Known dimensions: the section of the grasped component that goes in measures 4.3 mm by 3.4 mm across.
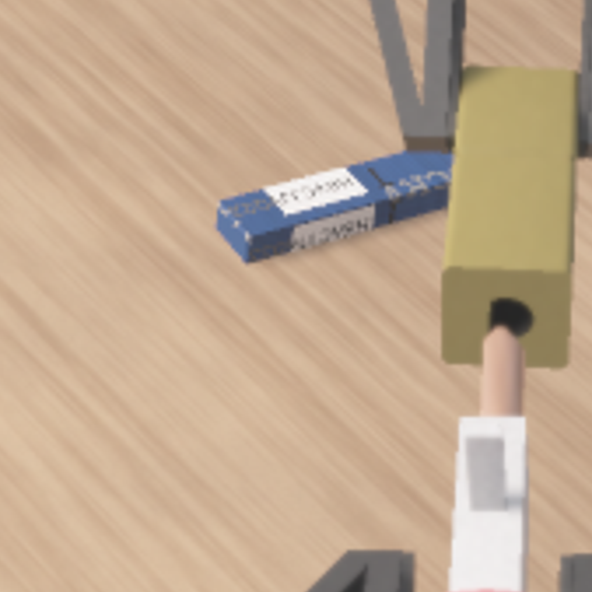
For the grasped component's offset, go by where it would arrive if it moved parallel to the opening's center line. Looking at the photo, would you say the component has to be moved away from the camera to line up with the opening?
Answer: Yes
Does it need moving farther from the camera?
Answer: Yes.
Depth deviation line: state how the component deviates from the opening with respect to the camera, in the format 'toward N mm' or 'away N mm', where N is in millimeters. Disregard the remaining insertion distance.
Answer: toward 5 mm
